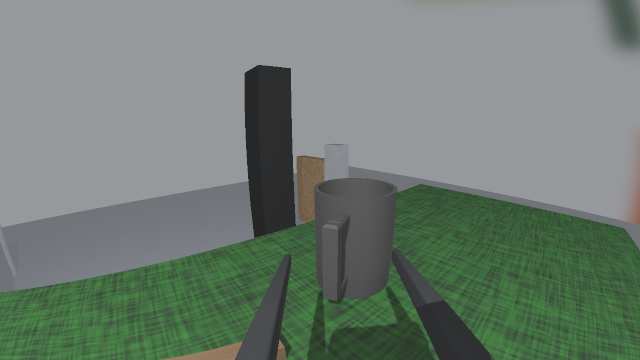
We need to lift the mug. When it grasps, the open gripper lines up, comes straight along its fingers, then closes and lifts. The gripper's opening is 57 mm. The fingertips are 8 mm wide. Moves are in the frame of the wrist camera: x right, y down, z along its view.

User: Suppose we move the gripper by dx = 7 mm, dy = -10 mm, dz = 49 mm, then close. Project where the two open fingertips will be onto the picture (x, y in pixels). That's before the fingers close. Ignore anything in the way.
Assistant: (308, 225) and (383, 222)

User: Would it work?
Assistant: Yes

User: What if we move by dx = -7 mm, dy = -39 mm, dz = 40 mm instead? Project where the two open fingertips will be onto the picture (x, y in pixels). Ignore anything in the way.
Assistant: (287, 186) and (367, 184)

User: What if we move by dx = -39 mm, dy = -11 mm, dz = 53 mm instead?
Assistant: (250, 222) and (322, 221)
